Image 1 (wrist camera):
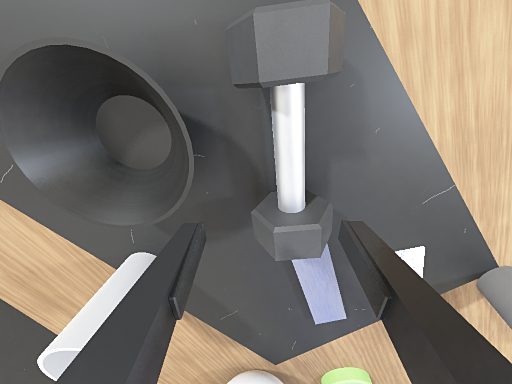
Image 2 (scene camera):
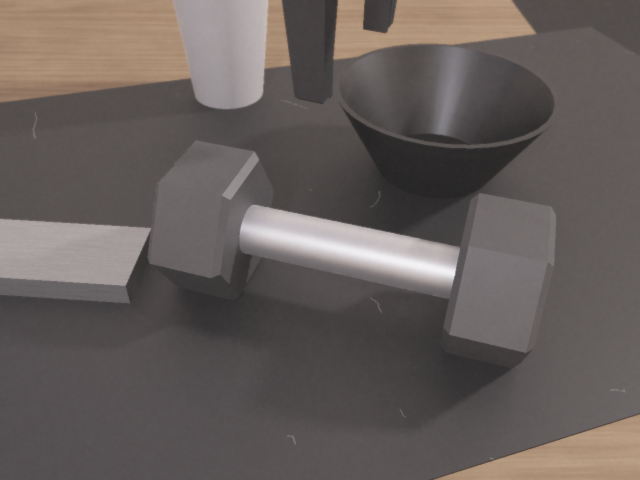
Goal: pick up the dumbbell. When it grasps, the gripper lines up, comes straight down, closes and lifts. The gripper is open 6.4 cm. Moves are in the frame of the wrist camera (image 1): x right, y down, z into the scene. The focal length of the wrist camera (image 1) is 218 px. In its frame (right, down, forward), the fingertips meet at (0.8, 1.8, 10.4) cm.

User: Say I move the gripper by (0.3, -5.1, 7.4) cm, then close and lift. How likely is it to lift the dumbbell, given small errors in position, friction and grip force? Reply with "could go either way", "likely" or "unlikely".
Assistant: could go either way
